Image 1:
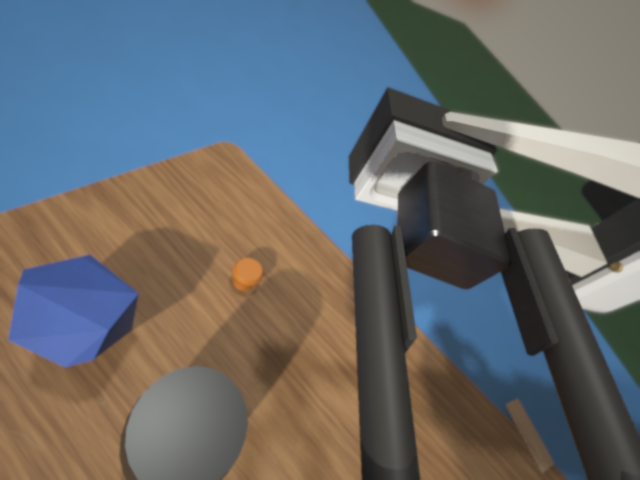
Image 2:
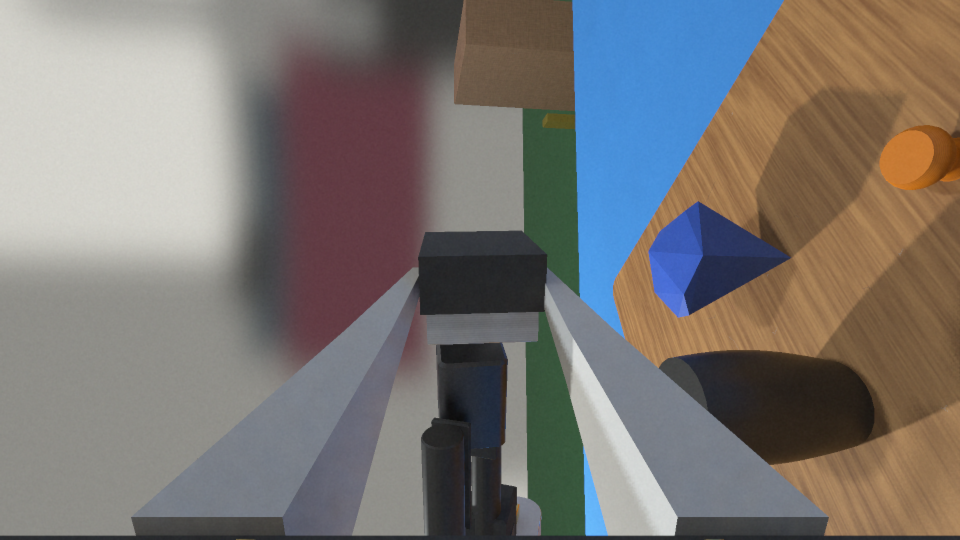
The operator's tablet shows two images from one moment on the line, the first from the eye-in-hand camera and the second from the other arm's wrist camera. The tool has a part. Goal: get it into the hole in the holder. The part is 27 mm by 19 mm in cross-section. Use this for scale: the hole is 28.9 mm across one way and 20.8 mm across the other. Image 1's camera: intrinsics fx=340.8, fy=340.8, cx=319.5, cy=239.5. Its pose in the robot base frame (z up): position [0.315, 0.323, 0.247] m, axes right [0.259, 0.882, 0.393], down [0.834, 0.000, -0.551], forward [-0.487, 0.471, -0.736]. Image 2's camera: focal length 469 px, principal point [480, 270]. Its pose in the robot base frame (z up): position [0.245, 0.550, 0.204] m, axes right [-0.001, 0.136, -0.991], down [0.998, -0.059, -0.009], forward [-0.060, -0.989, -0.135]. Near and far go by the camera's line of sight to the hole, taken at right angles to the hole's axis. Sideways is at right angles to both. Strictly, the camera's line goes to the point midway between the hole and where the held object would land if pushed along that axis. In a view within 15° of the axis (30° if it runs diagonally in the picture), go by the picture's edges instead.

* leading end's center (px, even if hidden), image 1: [445, 192]
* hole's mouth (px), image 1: [422, 186]
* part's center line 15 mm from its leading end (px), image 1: [448, 227]
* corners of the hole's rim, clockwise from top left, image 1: [401, 153], [478, 177], [440, 214], [371, 195]
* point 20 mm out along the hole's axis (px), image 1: [432, 234]
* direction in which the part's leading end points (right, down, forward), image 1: [0.15, -0.79, 0.60]
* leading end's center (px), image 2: [469, 338]
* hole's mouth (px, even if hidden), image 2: [478, 320]
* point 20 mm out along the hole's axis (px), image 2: [478, 381]
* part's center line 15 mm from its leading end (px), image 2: [469, 382]
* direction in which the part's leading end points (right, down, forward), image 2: [0.01, -0.93, -0.36]
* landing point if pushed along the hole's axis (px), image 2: [469, 327]
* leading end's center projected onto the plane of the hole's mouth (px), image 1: [443, 185]
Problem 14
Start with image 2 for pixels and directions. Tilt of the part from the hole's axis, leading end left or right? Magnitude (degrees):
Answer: 0°
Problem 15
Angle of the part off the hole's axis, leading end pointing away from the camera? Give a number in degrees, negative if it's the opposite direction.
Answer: -8
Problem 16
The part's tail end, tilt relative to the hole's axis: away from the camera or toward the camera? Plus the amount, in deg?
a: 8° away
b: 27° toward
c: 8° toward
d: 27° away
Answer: a
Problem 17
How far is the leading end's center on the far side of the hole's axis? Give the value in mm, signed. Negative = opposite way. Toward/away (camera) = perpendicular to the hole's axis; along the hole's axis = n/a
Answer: -6
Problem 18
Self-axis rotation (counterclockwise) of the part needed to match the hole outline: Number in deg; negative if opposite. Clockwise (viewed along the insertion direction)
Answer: 3
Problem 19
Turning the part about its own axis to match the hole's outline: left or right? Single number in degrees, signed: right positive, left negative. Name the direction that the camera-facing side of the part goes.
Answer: -3
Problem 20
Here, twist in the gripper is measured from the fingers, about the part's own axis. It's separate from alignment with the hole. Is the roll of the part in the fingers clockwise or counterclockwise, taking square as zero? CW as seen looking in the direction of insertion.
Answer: clockwise
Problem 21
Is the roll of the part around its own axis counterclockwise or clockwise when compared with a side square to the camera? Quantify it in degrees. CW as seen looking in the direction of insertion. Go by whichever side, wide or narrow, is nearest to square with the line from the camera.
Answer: 6° clockwise
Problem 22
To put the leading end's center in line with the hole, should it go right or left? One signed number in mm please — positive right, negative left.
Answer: 3
